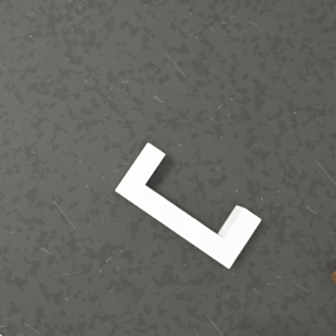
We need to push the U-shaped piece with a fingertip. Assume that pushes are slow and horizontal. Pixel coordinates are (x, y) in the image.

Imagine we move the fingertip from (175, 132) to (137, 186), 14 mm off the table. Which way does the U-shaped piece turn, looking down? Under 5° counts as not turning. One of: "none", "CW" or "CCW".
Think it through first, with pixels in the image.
In the image, it goes mostly down.
The center of mass is at (181, 210).
The push's line passes left of the center of mass.
Pushing down, left of the center of mass, turns it counterclockwise.
Answer: CCW
